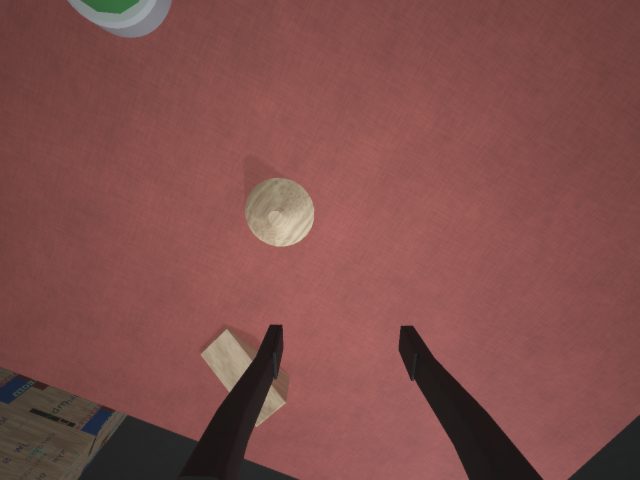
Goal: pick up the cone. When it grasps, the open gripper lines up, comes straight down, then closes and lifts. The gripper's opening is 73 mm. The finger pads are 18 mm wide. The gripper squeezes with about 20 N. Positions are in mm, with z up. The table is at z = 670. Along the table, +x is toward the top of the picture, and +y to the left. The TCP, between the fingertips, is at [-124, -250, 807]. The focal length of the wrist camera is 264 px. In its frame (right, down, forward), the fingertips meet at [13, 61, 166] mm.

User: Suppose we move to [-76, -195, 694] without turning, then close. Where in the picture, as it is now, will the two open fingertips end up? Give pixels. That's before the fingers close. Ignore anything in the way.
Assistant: [241, 223] and [314, 223]

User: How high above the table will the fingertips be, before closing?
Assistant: 24 mm

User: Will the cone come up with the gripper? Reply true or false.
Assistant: false

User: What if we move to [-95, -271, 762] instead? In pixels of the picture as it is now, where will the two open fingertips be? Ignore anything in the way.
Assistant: [317, 267] and [413, 267]

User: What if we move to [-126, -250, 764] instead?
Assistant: [290, 305] and [383, 306]

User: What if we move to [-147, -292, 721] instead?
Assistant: [339, 301] and [415, 302]

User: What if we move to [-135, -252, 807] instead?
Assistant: [286, 351] and [400, 352]
